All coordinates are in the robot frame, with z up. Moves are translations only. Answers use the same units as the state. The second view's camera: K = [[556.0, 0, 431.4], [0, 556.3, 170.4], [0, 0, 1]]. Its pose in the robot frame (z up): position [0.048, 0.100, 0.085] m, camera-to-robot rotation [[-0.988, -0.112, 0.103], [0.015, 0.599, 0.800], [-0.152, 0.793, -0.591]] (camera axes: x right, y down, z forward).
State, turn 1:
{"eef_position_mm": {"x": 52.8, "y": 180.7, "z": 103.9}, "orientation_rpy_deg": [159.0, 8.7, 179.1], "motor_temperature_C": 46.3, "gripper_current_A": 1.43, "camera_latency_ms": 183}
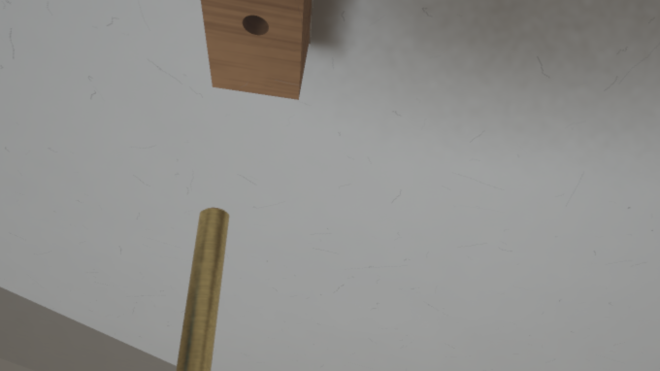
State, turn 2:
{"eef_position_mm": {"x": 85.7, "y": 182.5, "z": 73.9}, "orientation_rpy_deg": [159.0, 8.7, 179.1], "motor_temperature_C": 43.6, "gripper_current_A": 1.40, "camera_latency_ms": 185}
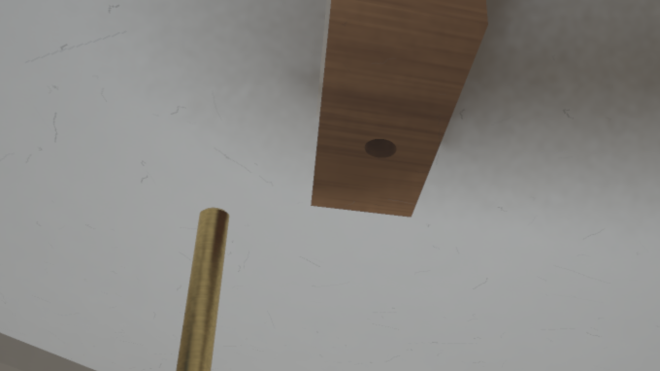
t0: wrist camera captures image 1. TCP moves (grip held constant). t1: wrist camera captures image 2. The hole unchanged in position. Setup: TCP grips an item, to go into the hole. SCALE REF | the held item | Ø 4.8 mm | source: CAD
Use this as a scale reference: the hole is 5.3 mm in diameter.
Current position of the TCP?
{"x": 85.7, "y": 182.5, "z": 73.9}
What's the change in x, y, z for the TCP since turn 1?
{"x": 32.9, "y": 1.8, "z": -30.0}
